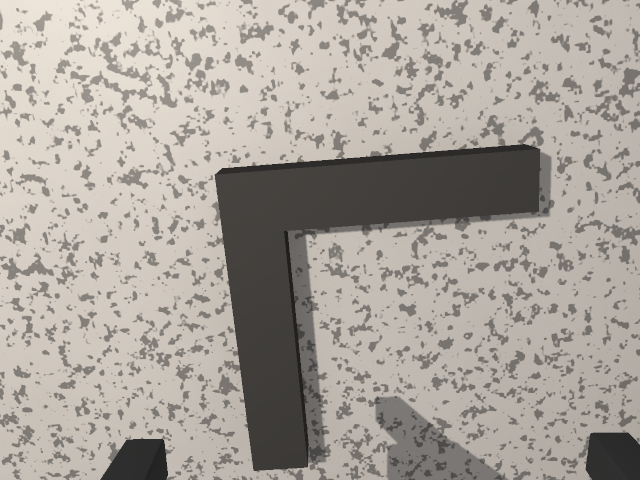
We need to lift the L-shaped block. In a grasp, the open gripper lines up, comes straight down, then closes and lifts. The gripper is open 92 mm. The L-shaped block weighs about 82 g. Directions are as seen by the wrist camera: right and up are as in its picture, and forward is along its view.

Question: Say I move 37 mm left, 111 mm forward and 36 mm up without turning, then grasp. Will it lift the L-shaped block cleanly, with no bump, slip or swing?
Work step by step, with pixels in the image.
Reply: Open fingertips: (150, 268) and (372, 264)
Their height above the table: 6 mm
Way in: clear.
The fingers overlap it by 10 mm from their tips.
Width at the pads: 24 mm
Once gripped, the pads press on it head-on.
Weight: about 82 g
Center of mass: (323, 267), 26 mm horizontally from the middle of where it's gripped
The pads can hold that.
Answer: Yes
